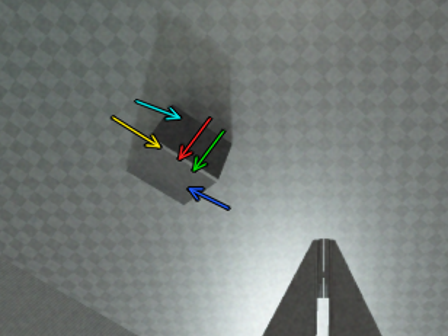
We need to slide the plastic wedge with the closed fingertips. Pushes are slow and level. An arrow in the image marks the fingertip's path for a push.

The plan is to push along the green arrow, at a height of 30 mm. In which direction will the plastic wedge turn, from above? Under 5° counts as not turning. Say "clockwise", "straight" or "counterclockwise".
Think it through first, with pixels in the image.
The push goes from (223, 131) to (194, 169).
In the image, it goes mostly down.
The center of mass is at (179, 158). Projected to the push's height, it's at (172, 170).
The push's line passes right of the center of mass.
Pushing down, right of the center of mass, turns it clockwise.
Answer: clockwise
